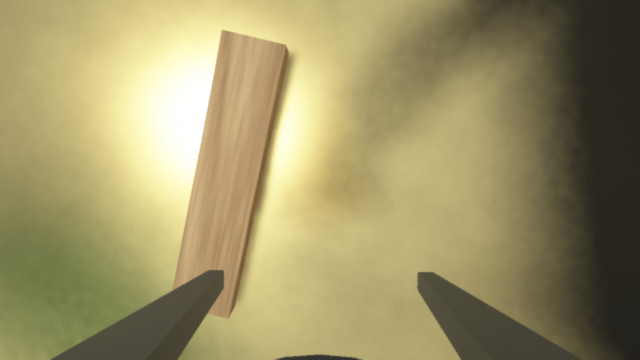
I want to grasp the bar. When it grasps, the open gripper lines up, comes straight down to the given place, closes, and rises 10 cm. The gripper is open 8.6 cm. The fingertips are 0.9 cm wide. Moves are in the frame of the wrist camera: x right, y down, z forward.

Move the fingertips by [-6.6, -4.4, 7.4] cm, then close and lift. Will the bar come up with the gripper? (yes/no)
yes

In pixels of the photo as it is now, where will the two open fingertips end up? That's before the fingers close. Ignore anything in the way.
[159, 180] and [286, 181]

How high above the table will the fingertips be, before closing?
0.6 cm
